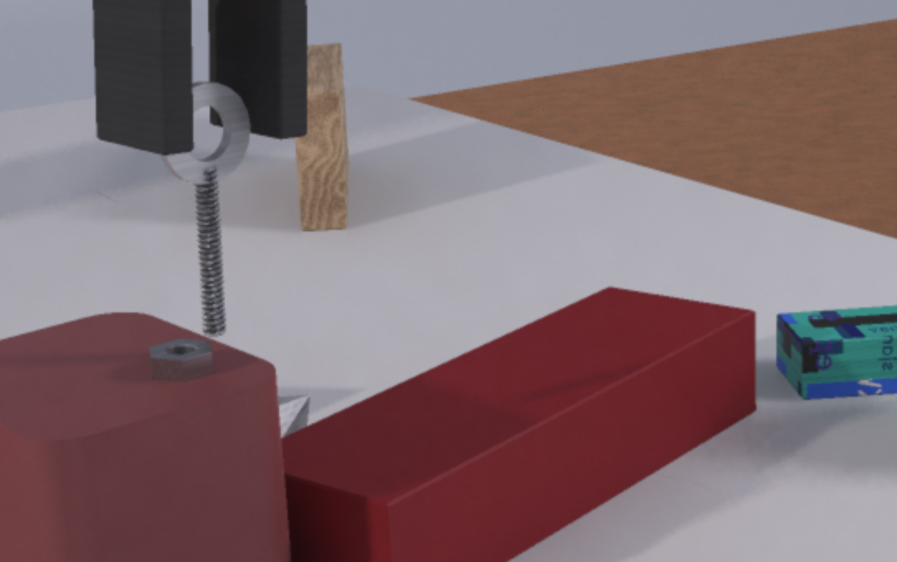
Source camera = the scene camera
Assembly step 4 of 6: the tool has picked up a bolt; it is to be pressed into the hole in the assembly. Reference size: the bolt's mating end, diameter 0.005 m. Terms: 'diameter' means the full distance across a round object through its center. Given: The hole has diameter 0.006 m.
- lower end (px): (214, 332)
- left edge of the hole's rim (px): (165, 350)
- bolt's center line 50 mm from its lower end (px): (201, 91)
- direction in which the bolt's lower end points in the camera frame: [0.05, 0.96, 0.26]
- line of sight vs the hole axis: 71.9 deg
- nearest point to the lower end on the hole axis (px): (180, 348)
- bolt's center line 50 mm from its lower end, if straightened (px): (193, 91)
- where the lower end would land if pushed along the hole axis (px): (214, 333)

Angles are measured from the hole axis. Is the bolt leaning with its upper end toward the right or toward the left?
Its upper end is leaning toward the right.

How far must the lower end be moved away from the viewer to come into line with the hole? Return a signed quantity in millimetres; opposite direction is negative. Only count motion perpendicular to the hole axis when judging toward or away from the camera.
-8

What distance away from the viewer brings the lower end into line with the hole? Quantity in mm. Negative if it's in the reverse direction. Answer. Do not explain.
-8
